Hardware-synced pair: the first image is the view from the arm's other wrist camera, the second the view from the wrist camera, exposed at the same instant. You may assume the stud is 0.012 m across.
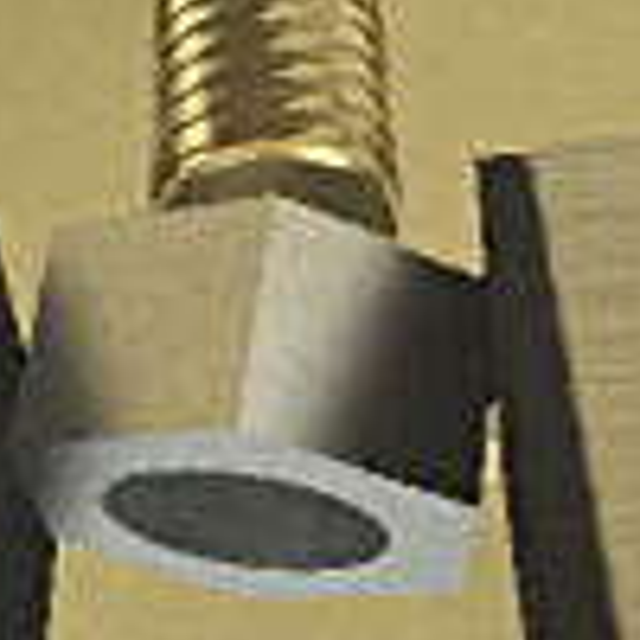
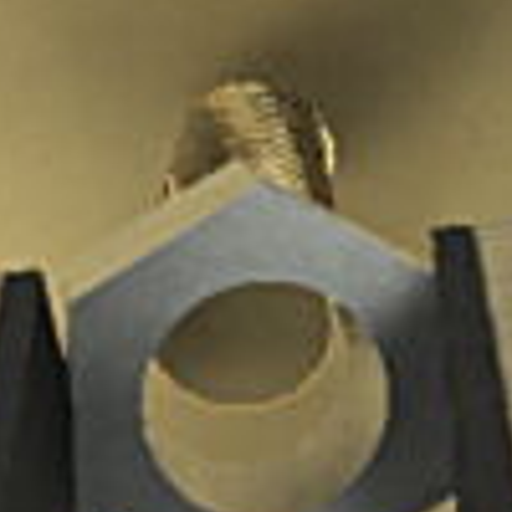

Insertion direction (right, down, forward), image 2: [0.03, -0.40, 0.92]
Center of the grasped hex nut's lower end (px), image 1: [278, 305]
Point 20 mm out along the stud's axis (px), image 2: [222, 509]
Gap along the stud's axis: 4.0 mm
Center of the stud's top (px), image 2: [238, 325]
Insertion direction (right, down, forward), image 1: [-0.03, -0.76, 0.65]
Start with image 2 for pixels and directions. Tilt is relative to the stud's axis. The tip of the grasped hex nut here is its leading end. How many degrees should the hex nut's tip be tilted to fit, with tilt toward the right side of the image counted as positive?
9°
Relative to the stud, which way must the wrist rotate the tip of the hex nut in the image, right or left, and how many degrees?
Right, 9 degrees
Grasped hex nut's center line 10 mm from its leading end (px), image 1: [244, 518]
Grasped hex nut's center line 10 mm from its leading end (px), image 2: [265, 401]
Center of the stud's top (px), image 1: [278, 235]
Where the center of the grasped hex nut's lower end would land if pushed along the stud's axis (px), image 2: [240, 324]
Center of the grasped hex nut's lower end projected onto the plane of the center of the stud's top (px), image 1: [275, 236]
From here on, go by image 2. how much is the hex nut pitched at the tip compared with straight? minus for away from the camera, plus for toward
-14°
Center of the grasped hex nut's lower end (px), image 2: [238, 356]
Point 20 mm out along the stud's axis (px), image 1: [295, 623]
